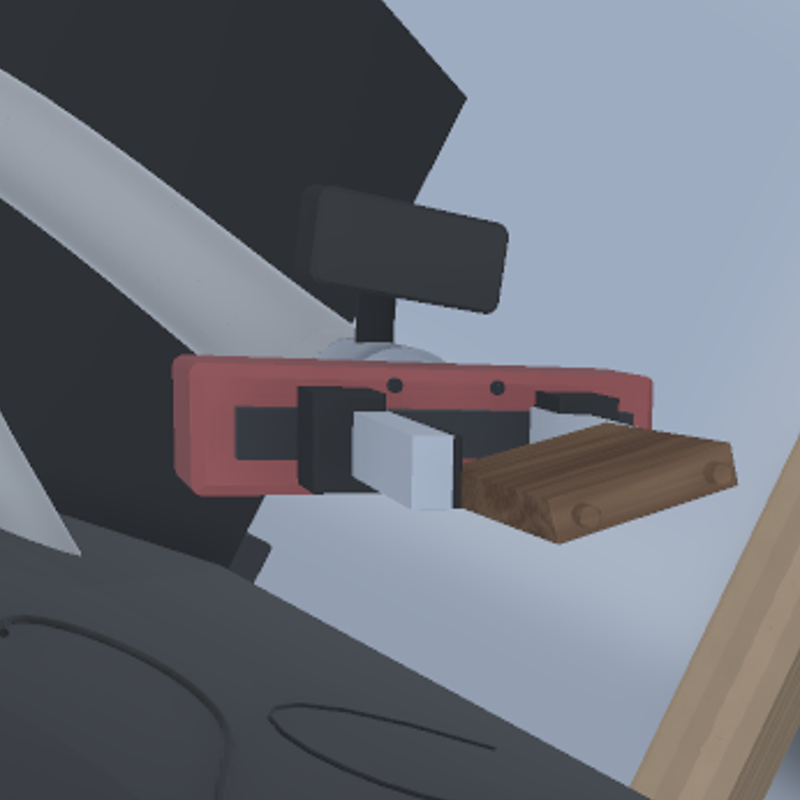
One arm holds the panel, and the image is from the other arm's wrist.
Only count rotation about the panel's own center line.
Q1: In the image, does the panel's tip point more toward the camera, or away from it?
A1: Toward
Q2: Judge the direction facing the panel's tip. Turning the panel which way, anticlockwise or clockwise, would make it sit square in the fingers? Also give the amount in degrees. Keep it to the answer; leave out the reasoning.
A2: Clockwise, 15.1°
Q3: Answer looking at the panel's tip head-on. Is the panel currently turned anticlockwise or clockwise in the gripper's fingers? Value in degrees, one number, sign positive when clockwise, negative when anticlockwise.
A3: -15.1
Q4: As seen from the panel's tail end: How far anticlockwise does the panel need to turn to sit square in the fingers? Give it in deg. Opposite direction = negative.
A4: 15.1
